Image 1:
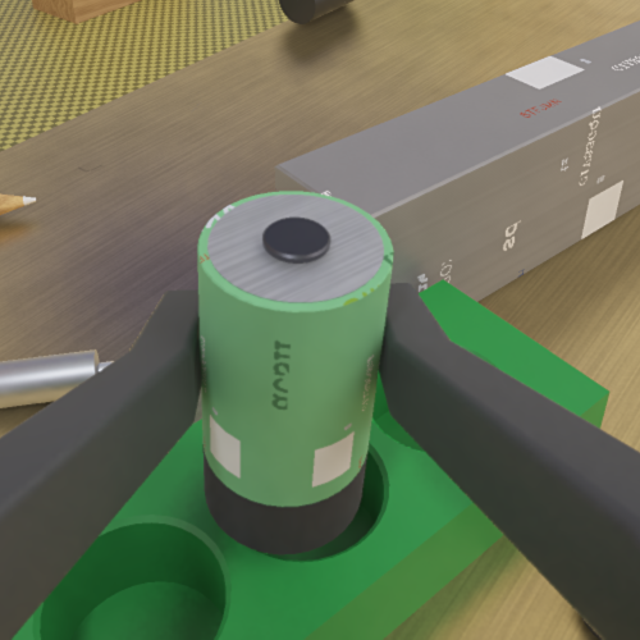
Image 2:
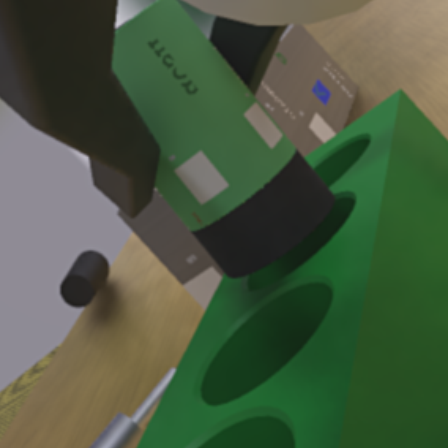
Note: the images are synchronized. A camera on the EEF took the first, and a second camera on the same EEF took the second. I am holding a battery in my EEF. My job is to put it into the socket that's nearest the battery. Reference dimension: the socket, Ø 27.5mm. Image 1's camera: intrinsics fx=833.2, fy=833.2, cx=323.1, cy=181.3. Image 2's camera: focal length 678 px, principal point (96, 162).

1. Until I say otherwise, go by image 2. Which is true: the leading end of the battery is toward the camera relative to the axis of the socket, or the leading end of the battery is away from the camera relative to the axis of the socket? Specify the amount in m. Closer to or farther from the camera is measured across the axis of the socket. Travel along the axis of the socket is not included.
toward, 0.0040 m
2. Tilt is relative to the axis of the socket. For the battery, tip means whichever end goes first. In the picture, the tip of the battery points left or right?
left
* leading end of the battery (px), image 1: (283, 483)
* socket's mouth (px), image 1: (304, 483)
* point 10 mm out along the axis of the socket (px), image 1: (303, 444)
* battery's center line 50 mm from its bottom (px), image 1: (296, 243)
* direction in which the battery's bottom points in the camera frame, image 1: [-0.06, 0.84, 0.55]
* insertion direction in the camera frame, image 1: [0.00, 0.84, 0.54]
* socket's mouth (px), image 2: (296, 240)
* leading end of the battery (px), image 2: (280, 236)
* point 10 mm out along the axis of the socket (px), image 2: (262, 203)
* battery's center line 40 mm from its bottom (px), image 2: (151, 77)
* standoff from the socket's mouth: 0.0037 m
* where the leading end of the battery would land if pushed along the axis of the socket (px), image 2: (292, 250)
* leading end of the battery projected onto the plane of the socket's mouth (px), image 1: (284, 498)
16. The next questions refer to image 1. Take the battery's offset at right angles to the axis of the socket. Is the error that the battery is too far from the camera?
No
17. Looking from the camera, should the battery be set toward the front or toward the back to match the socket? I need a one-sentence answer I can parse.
It should be set toward the back.
